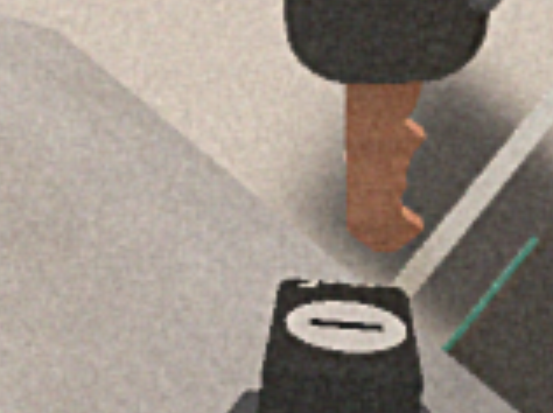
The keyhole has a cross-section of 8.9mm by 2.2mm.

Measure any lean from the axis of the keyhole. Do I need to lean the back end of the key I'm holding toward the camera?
No.

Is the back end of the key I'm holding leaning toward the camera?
Yes.

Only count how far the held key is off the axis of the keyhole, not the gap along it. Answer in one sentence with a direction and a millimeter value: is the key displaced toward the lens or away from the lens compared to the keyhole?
It is displaced 2.5 mm toward the lens.

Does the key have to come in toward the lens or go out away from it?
out

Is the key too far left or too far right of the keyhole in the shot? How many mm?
Right, 3.5 mm

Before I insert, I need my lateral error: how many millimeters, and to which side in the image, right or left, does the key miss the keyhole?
3.5 mm, right

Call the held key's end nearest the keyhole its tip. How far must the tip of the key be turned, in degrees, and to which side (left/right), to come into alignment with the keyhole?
5 degrees, left
